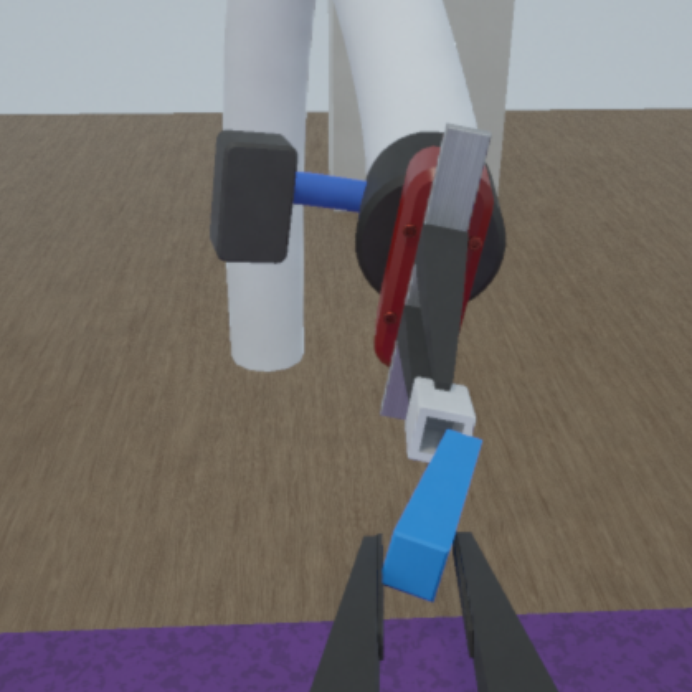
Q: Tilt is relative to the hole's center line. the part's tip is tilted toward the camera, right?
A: no

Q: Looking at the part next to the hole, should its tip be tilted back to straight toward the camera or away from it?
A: Its tip should be tilted back toward the camera.

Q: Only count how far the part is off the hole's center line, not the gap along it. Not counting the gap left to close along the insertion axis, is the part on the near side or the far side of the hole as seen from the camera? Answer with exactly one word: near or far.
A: near

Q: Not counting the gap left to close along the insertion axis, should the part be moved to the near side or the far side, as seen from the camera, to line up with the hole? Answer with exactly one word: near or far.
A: far

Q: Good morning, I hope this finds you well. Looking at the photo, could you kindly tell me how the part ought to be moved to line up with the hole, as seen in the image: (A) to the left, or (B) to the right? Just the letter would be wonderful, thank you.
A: A

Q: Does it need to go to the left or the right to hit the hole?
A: left

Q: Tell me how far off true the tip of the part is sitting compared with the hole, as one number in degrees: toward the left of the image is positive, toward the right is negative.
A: -7°

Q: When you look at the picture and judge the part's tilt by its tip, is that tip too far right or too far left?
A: The tip is too far right.

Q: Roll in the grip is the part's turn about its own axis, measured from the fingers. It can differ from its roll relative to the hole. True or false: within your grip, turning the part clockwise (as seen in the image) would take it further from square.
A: True

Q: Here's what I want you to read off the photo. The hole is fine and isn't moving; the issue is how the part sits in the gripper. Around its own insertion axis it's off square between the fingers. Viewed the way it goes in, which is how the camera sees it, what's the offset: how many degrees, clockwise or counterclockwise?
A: 19 degrees clockwise

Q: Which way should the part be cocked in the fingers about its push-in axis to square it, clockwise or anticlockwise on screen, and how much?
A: anticlockwise, 19°
